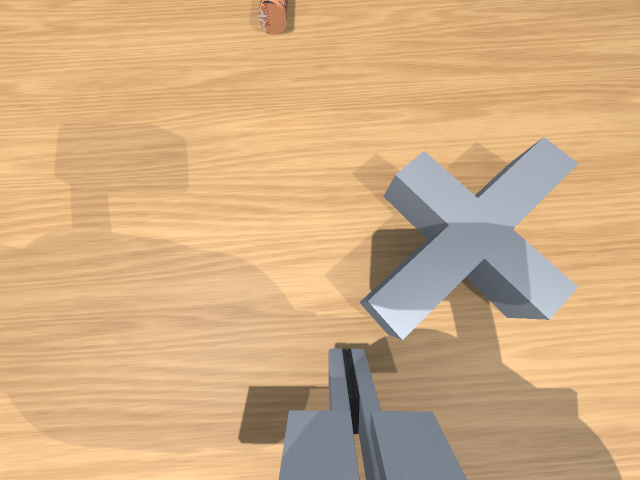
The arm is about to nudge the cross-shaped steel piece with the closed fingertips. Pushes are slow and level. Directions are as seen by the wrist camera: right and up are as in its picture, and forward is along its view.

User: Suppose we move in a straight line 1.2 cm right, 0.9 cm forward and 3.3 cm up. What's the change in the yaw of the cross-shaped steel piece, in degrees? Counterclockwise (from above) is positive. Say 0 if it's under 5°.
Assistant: -13

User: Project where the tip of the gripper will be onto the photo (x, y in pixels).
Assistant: (371, 276)
